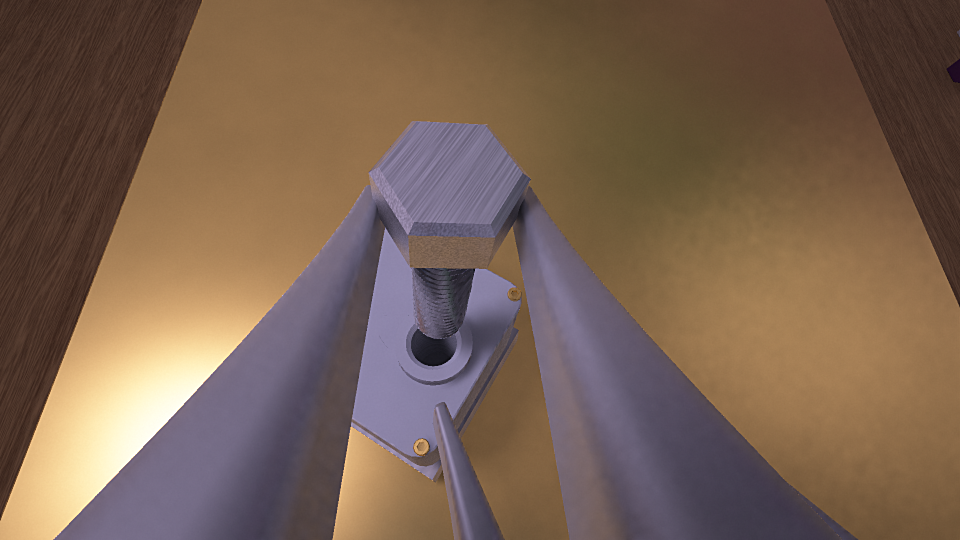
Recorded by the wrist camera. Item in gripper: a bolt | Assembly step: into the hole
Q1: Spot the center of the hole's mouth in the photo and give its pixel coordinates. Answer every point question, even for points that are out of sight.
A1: (433, 342)
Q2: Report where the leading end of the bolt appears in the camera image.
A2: (439, 315)
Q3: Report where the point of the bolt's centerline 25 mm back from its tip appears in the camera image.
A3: (441, 289)
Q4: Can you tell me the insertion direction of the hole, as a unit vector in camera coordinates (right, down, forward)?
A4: [-0.05, 0.45, 0.89]
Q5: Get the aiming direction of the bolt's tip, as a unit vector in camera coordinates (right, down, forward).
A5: [-0.11, 0.44, 0.89]
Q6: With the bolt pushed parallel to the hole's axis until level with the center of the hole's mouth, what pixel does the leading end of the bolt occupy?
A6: (440, 336)
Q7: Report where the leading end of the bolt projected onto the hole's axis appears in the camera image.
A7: (431, 322)
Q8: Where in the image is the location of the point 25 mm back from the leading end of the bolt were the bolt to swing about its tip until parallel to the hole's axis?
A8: (437, 289)
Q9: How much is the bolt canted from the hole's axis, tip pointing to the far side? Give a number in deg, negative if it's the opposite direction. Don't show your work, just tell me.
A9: 1
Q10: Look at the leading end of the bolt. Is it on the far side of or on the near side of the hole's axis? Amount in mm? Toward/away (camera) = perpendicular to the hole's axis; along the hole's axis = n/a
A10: 2 mm to the far side
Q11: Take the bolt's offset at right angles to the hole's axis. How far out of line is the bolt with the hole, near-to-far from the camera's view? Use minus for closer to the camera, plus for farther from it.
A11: +2 mm
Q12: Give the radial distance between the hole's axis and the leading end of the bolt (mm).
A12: 4
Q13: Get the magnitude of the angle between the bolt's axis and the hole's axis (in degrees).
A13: 3
